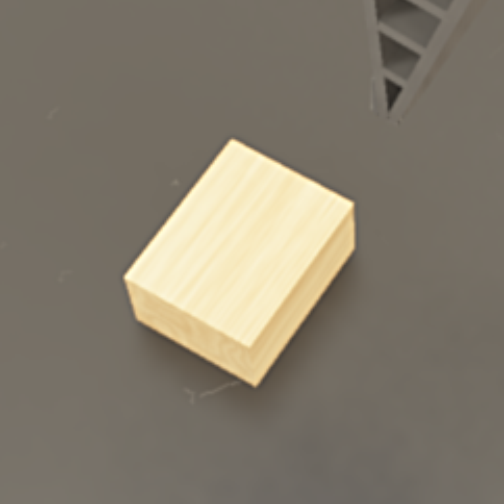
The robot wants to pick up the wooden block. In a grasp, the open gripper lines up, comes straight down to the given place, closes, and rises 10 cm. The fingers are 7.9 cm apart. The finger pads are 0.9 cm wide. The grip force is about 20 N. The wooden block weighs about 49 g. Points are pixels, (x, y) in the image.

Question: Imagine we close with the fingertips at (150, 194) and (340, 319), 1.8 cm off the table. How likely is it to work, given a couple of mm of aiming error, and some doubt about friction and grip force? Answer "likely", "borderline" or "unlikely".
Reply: likely
